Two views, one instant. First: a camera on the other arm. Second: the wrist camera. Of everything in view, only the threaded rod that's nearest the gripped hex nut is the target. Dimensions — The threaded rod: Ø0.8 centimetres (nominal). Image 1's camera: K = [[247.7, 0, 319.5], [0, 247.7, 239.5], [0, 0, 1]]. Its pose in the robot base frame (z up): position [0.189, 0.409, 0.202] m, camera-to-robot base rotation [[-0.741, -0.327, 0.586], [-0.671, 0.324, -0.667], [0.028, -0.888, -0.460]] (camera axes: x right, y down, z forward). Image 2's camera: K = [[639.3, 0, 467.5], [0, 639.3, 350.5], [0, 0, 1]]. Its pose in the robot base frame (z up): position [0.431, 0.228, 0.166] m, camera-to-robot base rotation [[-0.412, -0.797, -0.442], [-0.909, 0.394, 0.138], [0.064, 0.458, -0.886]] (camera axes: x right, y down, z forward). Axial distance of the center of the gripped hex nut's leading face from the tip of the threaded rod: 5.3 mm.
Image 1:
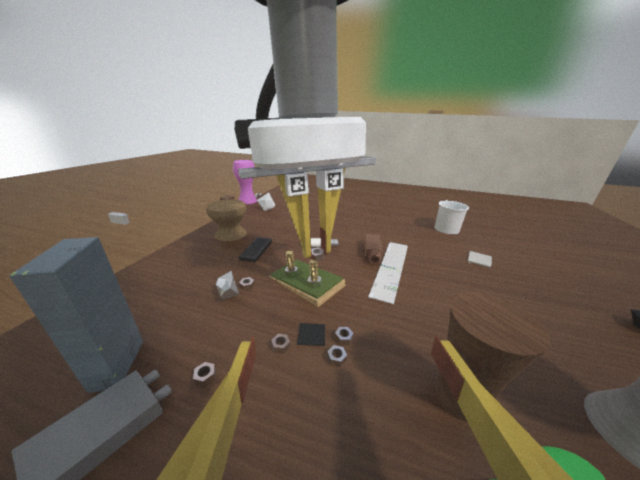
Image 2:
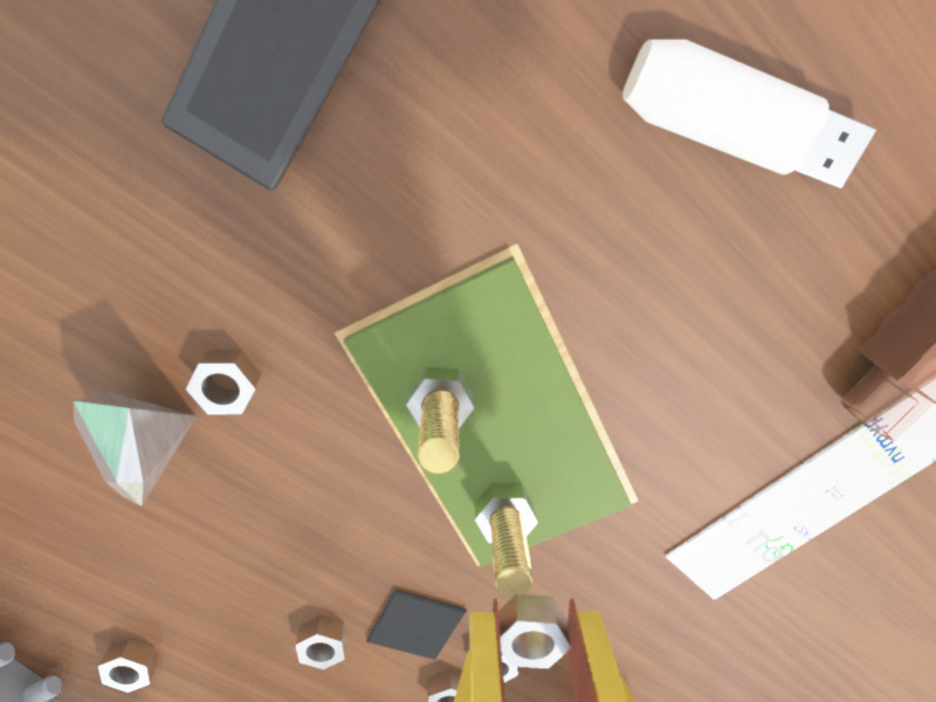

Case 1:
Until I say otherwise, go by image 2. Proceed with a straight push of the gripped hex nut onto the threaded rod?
No. Swing the gripped hex nut's tail end 3.3° to the right and 5.2° toward the viewer, pivoting on its leading end. Move the gripped hex nut 2.6 mm to the left and 4.0 mm toward the viewer. Then push it straight on.
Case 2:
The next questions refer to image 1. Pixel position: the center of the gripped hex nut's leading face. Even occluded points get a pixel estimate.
[317, 257]
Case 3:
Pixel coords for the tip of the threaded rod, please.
[313, 261]
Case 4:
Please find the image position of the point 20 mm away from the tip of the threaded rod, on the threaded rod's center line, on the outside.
[312, 242]
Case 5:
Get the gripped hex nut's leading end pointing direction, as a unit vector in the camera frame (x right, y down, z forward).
[0.05, 0.87, 0.50]
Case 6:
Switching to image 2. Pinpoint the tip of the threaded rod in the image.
[513, 583]
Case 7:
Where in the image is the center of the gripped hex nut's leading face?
[530, 616]
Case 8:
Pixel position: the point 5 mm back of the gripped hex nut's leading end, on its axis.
[532, 637]
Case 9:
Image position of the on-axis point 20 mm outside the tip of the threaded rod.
[523, 663]
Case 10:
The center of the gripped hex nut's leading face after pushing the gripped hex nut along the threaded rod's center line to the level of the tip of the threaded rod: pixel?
[528, 597]
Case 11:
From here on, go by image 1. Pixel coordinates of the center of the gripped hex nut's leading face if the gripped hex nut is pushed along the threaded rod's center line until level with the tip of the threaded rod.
[317, 262]
